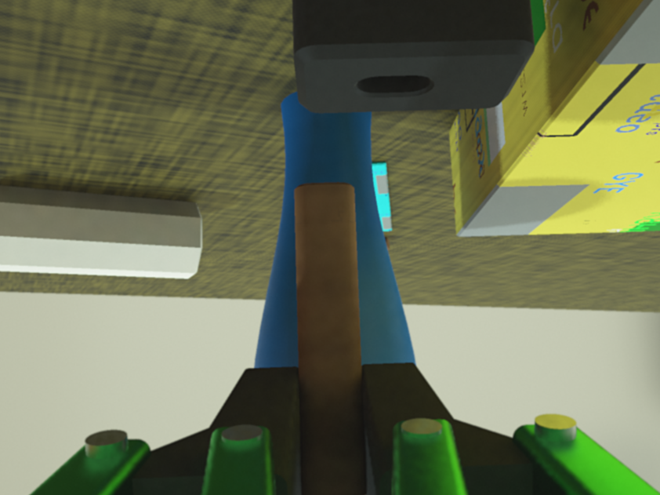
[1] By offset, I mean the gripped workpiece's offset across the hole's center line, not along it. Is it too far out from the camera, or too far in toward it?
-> Too far out from the camera, 20.4 mm.

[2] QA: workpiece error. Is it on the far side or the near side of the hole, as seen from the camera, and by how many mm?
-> Far side, 20.4 mm

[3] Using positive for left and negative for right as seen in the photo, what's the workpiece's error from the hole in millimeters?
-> +11.2 mm

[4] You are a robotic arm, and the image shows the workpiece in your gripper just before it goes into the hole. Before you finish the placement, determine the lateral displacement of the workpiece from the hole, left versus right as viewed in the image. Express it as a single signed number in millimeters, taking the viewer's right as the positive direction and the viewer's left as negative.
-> -11.2 mm
